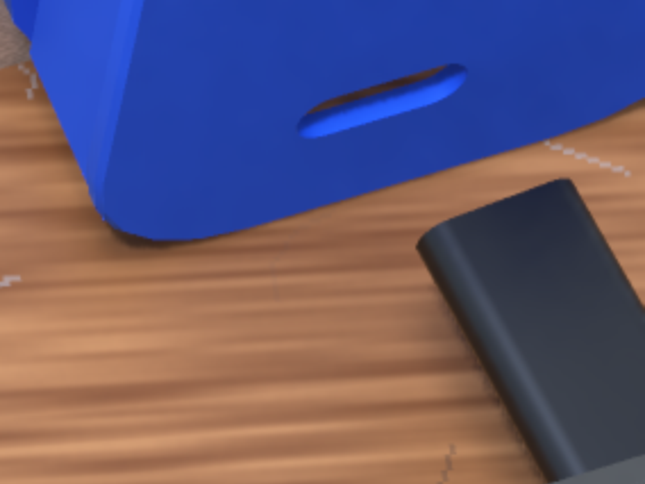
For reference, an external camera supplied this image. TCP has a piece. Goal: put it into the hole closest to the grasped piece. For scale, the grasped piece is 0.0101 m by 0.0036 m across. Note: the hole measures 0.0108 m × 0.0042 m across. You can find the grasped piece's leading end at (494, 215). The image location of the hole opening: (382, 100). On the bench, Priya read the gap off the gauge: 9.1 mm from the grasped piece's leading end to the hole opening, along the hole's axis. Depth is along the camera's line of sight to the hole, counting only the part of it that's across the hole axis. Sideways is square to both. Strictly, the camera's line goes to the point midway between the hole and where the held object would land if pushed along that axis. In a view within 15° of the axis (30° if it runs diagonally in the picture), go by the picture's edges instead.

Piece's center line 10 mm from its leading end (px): (574, 357)
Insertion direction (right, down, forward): [-0.32, -0.87, 0.37]
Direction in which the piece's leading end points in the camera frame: [-0.39, -0.85, 0.36]
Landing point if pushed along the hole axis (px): (432, 86)
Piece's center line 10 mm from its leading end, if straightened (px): (563, 360)
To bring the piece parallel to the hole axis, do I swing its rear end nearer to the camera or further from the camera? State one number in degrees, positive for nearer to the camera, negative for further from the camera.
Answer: +1.6
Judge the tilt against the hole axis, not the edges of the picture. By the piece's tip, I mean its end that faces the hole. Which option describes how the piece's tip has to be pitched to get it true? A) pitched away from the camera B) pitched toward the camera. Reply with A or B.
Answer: A
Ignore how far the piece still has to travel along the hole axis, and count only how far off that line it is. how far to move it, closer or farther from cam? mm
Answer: closer, 1.3 mm
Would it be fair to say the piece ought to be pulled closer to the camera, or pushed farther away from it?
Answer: pulled
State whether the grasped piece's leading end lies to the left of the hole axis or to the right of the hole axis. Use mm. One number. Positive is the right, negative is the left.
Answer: +3.0
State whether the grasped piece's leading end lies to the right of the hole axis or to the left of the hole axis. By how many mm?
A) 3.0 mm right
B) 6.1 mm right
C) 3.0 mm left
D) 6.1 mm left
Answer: A
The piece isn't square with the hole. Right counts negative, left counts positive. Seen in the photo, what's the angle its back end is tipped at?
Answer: -3.5°
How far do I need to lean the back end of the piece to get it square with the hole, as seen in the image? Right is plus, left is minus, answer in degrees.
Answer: -3.5°
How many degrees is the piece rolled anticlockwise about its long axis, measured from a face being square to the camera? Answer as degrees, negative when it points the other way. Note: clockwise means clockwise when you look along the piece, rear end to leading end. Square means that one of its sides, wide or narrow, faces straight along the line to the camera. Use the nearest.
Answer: -23.6
